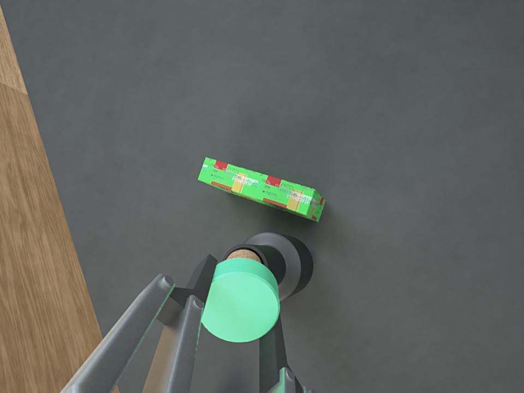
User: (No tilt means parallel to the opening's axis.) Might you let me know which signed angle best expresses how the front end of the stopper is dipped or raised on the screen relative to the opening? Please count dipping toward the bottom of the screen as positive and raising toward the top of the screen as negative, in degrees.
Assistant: -28°

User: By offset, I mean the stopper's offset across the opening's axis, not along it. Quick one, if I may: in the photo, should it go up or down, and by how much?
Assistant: Down, 2.5 mm

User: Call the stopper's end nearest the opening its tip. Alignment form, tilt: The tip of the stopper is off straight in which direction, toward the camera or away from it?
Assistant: The tip is off straight by 17° away from the camera.

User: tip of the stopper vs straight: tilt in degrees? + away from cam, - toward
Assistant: +17°

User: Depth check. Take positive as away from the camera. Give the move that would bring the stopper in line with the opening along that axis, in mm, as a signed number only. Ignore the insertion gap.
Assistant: +4.0
